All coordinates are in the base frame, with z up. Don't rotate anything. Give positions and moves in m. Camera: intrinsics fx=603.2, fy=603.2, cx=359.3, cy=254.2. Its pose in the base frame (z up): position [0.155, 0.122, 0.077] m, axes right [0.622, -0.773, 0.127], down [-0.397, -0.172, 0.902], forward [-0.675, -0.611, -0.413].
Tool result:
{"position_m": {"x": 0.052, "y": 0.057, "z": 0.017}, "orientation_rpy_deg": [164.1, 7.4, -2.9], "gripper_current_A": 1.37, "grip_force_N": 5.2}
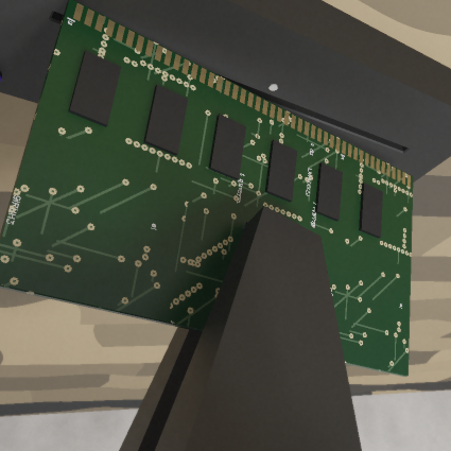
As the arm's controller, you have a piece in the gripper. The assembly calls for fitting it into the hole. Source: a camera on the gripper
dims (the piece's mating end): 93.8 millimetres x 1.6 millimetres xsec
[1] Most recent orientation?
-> [164.1, 7.4, -2.9]

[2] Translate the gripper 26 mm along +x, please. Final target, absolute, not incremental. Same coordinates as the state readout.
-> {"x": 0.078, "y": 0.057, "z": 0.017}

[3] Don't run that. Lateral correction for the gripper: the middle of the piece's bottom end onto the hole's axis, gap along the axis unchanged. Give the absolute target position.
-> {"x": 0.049, "y": 0.058, "z": 0.017}
